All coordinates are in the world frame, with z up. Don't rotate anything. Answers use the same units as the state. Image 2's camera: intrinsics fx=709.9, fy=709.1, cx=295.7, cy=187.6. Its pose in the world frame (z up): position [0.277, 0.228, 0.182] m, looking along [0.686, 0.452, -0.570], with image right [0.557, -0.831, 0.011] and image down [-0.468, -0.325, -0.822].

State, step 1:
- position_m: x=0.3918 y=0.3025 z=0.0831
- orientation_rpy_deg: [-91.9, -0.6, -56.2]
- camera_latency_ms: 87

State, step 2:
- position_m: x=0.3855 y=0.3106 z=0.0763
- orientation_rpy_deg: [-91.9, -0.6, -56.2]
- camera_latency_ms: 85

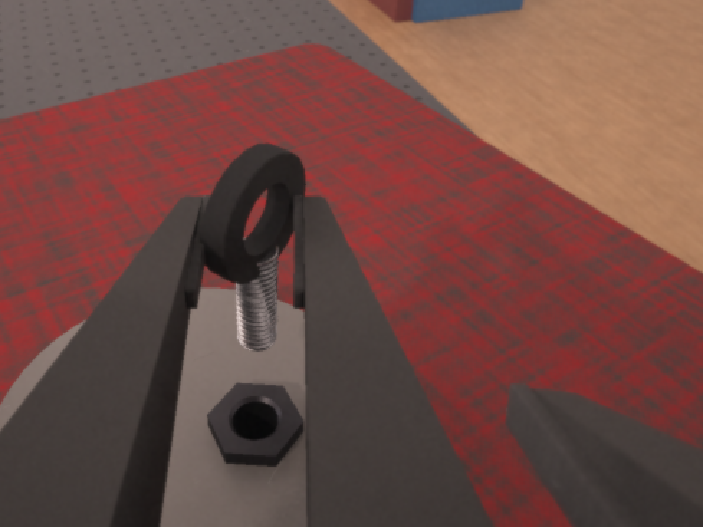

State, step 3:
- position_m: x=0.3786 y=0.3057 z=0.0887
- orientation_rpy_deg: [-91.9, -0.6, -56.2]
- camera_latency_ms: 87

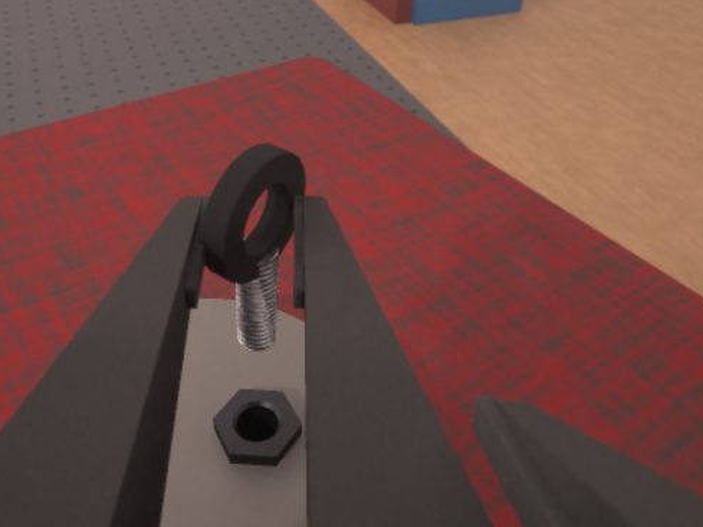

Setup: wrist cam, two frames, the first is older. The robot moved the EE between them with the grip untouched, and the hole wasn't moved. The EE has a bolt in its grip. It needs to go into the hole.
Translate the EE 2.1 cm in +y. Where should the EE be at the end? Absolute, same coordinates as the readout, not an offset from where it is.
x=0.3786 y=0.3267 z=0.0887
